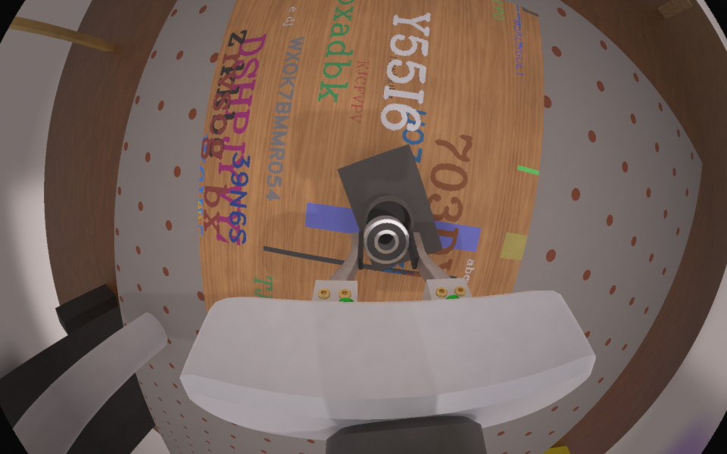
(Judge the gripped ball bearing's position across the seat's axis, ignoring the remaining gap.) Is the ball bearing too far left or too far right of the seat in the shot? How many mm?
Left, 2.0 mm
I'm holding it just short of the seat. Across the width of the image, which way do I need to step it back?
To the right.
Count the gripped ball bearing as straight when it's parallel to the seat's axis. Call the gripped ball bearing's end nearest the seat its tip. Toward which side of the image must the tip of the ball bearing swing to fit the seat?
Right
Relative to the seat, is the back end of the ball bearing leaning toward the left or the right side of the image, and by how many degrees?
Toward the right side, 6 degrees
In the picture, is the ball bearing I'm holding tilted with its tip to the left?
Yes
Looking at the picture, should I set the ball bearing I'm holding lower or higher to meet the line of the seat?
higher
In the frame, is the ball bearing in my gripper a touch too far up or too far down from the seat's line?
down
